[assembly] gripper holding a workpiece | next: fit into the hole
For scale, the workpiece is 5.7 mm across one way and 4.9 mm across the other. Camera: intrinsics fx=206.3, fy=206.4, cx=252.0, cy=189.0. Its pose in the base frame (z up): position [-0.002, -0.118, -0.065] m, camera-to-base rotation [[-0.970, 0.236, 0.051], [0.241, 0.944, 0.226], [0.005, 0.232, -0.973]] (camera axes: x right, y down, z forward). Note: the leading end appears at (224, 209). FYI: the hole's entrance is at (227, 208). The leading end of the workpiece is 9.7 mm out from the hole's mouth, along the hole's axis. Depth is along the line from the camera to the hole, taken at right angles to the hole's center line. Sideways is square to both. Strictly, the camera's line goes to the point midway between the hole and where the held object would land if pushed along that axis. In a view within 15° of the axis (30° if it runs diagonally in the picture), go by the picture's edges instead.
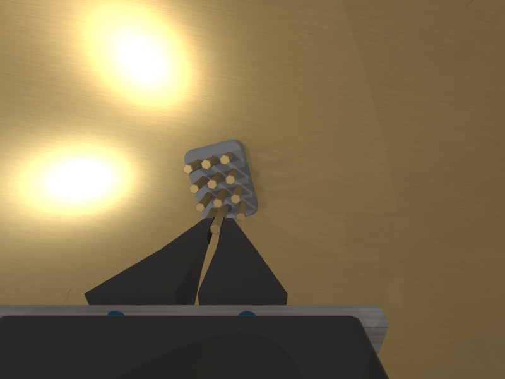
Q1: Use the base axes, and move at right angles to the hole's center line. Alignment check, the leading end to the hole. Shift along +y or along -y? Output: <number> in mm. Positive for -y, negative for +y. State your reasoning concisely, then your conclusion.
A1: Move right ≈ 2.1 mm, along [-0.82, 0.57, 0.00]
Move to the far side ≈ 1.8 mm, along [0.57, 0.82, 0.00]
y: 2.1 × 0.57 + 1.8 × 0.82 = 2.7 mm
So: -2.7
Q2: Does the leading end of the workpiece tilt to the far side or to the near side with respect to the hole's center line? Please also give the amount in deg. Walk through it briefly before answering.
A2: Leading end at (224, 209)
30 mm back along its center line: (215, 228)
If it were straight, that would be at (216, 228)
The difference has a component of 0.4 px to the far side
At about 1.84 px/mm, that's 0.4 / 1.84 = 0.2 mm
Its rear end leans asin(0.2 / 30) = 0° that way
So: 0 deg
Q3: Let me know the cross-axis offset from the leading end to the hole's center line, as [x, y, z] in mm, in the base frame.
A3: [-0.7, 2.7, 0.0]
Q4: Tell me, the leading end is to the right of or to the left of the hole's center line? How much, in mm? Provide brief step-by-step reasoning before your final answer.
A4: Leading end at (224, 209), hole at (227, 208)
Gap along the axis ≈ 9.7 mm
Pushed straight in, it lands at (225, 204)
Its miss has a component of 3.1 px left
Scale that way ≈ 1.45 px/mm
Offset = 3.1 / 1.45 = 2.1 mm
So: left, 2.1 mm
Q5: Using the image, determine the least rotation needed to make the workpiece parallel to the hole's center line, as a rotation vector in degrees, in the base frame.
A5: [0, -1, 0]
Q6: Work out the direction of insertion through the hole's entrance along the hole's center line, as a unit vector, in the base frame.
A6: [0.00, 0.00, -1.00]
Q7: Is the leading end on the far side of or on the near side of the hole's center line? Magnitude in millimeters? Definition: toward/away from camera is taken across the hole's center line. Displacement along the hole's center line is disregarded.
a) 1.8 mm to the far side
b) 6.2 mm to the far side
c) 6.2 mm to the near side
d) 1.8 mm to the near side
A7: d
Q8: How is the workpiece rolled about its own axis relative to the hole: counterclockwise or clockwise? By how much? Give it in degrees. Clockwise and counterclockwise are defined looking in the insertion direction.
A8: Unclear from this view: probably between 38 deg clockwise and 8 deg clockwise. I'd look again from closer, or from another side.
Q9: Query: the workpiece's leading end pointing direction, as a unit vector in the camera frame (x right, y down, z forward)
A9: [0.01, -0.23, 0.97]
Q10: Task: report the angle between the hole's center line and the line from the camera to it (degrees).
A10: 20 deg
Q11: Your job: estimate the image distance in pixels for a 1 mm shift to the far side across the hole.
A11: 1.4
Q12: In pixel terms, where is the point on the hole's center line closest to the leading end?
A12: (226, 212)
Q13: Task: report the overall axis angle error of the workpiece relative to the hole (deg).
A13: 1 deg
